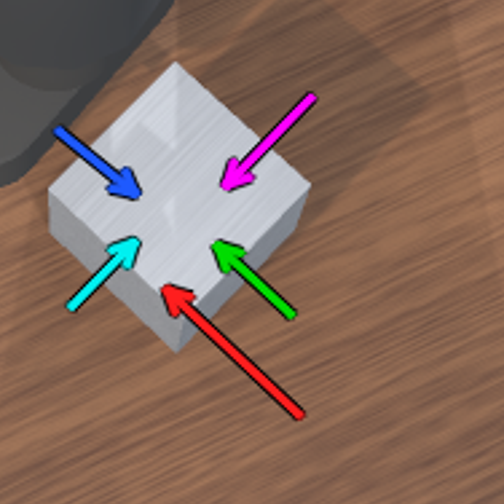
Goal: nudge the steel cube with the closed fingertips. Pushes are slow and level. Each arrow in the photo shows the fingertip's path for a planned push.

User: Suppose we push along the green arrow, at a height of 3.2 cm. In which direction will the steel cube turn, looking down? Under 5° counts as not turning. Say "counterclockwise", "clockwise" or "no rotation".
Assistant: no rotation
